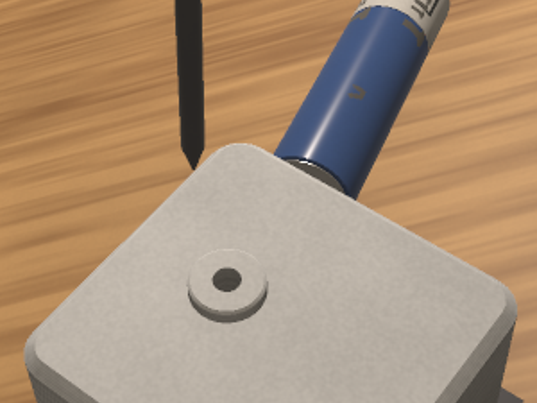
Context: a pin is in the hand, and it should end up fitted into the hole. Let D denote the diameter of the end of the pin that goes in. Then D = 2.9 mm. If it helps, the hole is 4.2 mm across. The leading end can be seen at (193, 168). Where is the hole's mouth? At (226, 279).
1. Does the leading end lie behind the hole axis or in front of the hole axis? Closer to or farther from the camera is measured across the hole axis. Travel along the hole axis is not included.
in front

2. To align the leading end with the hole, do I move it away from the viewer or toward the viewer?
away
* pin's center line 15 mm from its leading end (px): (190, 83)
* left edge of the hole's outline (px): (212, 280)
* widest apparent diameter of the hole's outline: 29 px
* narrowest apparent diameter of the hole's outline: 24 px
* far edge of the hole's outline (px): (225, 267)
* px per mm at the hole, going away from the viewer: 5.8
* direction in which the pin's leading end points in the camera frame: [0.02, 0.67, 0.74]
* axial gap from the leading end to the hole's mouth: 32.6 mm
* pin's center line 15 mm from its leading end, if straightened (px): (185, 83)
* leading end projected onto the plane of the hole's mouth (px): (208, 318)
